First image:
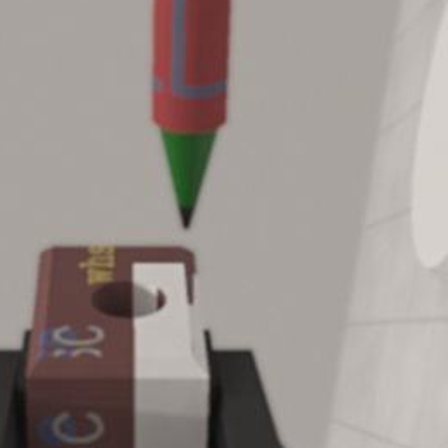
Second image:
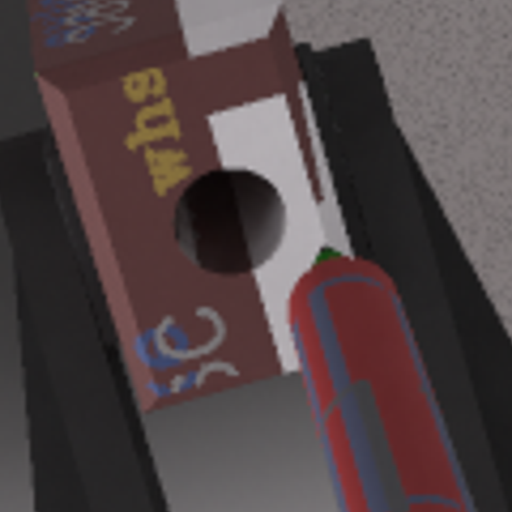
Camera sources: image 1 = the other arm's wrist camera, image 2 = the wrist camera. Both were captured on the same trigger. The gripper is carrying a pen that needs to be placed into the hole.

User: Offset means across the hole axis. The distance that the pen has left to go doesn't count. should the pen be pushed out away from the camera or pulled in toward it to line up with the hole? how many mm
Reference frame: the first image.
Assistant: pushed out away from the camera, 1 mm

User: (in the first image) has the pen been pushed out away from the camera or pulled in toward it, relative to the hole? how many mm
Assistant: pulled in toward the camera, 1 mm

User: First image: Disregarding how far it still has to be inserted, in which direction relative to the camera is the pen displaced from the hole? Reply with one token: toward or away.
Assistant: toward

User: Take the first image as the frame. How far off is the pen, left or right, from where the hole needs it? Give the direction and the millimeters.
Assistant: 7 mm right

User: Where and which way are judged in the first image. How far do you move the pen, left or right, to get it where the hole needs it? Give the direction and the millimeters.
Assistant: 7 mm left

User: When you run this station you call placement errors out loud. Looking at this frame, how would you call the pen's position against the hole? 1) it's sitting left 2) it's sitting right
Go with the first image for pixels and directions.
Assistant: 2
